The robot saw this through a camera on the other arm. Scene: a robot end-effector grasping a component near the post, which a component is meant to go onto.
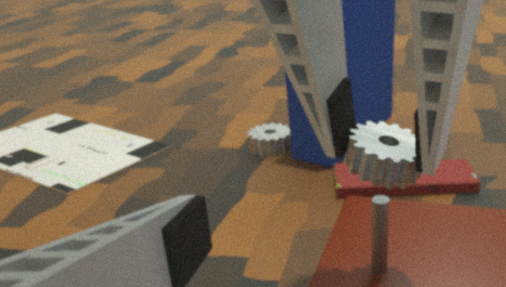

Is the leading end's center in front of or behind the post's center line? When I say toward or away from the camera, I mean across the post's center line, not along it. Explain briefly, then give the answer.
Leading end at x=382, y=167, post at x=380, y=199
Gap along the axis ≈ 10.8 mm
Pushed straight on, it lands at x=381, y=201
Its miss has a component of 2.0 px toward the viewer
Scale that way ≈ 1.72 px/mm
Offset = 2.0 / 1.72 = 1.2 mm
=> In front

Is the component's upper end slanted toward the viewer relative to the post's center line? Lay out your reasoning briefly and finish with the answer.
If it were straight, the component would be seen about 64° from end-on
It's seen about 60° from end-on
Its upper end leans 64 - 60 = 4° toward the viewer, so its leading end points away from the viewer
=> Yes
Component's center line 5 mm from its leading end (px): x=386, y=151
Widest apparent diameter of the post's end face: 17 px
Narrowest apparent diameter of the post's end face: 9 px
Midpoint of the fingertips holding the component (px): x=385, y=152
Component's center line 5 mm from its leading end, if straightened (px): x=382, y=150
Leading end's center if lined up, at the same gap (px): x=381, y=165
